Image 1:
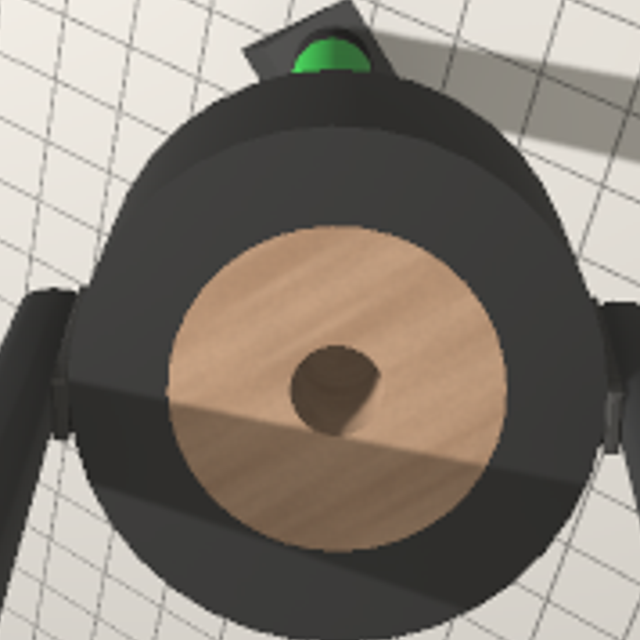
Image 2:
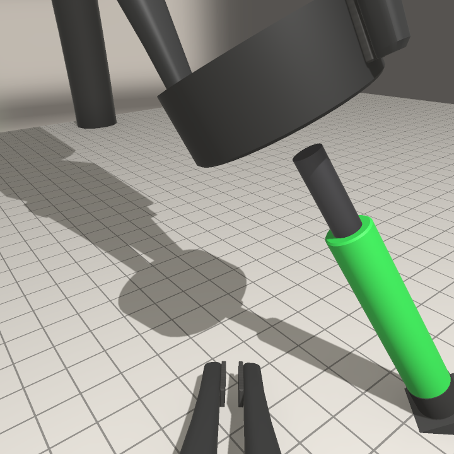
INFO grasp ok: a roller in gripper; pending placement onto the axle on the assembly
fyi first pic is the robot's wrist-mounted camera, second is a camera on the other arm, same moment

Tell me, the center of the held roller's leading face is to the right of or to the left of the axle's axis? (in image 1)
Right
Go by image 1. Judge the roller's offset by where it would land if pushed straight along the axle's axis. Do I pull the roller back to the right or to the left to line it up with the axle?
left
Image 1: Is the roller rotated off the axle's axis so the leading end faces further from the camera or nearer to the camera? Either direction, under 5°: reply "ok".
ok
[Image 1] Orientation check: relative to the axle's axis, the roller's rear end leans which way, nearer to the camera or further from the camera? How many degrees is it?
Further, 2.9°
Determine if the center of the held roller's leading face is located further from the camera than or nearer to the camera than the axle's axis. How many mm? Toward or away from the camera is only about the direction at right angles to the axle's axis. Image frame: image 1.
Further, 0.5 mm
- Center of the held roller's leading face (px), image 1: (337, 299)
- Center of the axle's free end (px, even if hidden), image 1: (328, 258)
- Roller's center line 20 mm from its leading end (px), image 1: (336, 384)
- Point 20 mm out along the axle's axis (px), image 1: (326, 323)
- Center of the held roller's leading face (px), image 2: (285, 116)
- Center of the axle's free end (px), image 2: (307, 152)
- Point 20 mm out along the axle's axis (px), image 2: (273, 88)
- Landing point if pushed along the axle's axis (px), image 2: (304, 152)
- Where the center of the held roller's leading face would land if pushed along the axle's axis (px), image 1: (337, 263)
